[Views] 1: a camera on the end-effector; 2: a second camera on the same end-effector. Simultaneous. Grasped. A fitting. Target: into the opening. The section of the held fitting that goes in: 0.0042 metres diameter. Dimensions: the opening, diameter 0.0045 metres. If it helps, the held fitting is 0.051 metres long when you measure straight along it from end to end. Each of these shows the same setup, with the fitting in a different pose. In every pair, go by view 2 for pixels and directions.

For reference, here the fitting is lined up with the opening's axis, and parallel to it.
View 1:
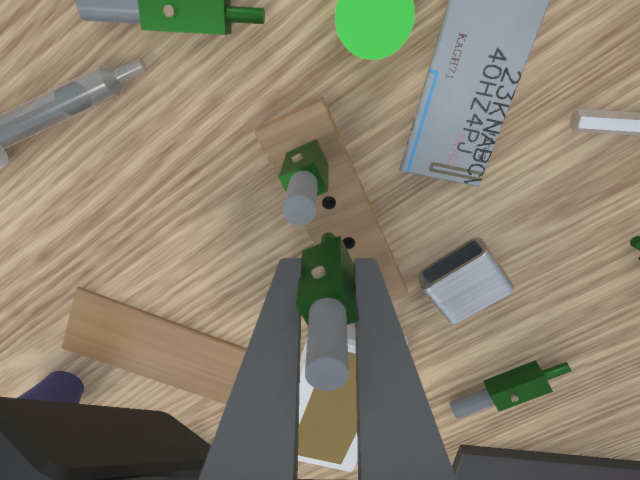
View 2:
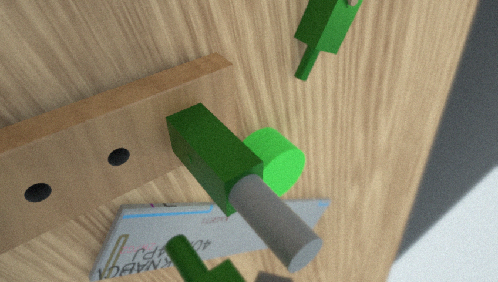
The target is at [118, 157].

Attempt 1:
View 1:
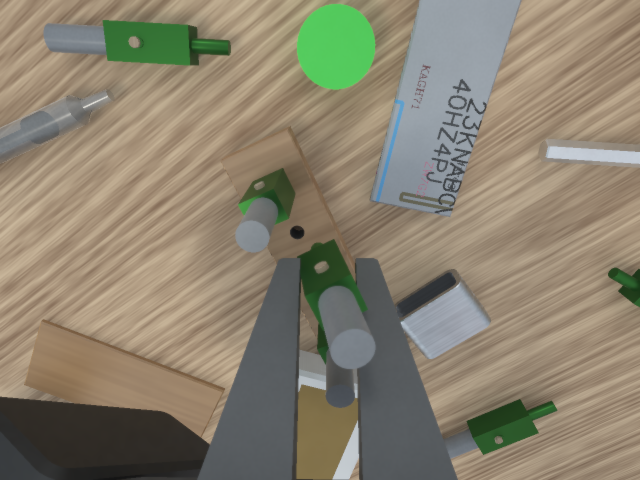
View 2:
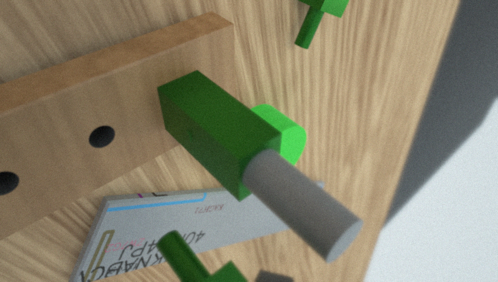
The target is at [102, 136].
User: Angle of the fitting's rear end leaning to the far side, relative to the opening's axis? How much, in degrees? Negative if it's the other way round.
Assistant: +9
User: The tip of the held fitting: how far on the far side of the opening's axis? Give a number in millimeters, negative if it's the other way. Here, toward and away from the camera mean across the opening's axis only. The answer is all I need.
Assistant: +8
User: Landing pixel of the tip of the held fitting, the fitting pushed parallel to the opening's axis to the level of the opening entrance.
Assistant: [111, 167]
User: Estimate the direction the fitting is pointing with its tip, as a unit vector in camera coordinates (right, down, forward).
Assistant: [-0.65, -0.64, 0.42]
